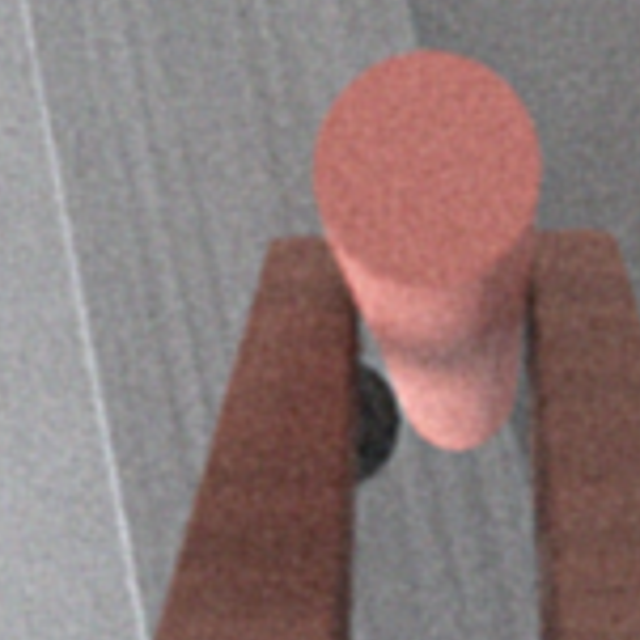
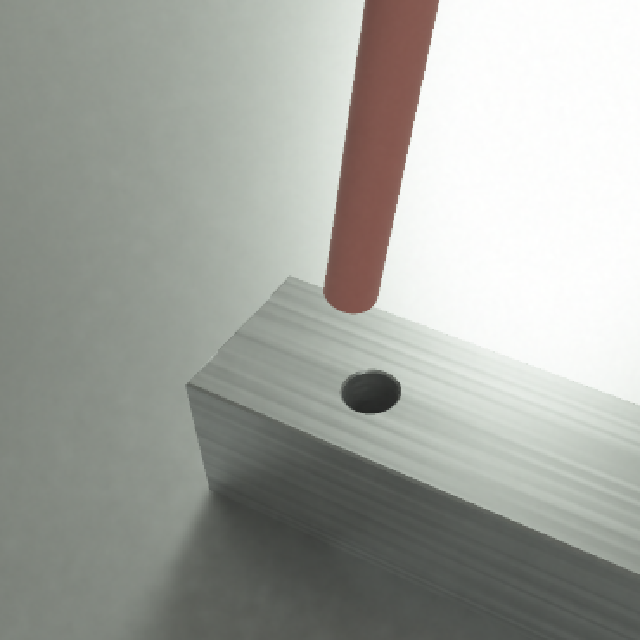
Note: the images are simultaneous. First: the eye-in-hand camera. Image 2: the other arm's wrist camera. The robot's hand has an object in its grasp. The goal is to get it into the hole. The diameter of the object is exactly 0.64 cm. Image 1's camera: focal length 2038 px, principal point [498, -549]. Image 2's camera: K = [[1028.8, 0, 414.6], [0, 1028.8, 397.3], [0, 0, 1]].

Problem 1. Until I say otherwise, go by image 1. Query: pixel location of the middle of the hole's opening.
[342, 422]
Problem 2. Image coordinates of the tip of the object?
[459, 386]
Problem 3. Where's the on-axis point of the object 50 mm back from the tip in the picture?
[440, 257]
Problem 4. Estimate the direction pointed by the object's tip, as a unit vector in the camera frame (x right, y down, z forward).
[0.00, 0.49, 0.87]
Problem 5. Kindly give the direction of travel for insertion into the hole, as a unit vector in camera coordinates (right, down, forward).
[-0.03, 0.31, 0.95]
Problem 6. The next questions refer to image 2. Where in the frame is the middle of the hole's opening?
[370, 391]
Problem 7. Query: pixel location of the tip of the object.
[350, 292]
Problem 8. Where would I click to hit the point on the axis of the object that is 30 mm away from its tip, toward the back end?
[388, 79]
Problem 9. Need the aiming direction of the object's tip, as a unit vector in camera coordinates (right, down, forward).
[-0.17, 0.58, 0.80]
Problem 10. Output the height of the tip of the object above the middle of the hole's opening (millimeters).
26.7 mm
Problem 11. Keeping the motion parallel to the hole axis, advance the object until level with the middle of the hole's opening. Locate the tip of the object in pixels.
[359, 441]
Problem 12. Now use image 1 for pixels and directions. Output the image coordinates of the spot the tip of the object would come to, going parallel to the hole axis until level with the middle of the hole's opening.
[456, 336]
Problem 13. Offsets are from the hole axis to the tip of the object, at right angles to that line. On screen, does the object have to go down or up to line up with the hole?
Down
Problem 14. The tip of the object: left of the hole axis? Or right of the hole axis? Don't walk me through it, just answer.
right
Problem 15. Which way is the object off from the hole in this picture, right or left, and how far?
Right, 7.7 mm
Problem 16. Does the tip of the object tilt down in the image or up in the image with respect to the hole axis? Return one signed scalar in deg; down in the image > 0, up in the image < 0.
+12
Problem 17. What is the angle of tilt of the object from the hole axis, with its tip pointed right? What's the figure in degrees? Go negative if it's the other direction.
+1
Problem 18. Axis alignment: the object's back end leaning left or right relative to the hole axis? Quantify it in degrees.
left, 1 degree
